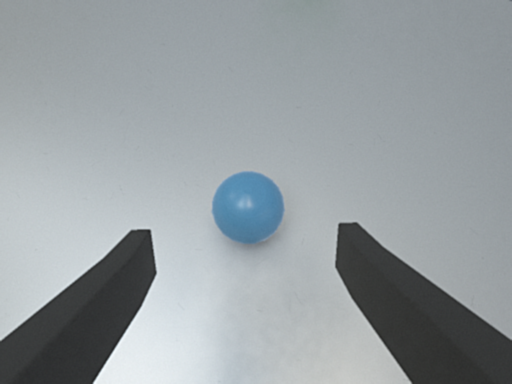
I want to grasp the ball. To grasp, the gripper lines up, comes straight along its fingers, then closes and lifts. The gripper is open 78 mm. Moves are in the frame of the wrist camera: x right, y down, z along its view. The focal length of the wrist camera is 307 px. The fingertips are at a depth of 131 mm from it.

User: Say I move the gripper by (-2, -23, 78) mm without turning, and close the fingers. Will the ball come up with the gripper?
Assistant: No
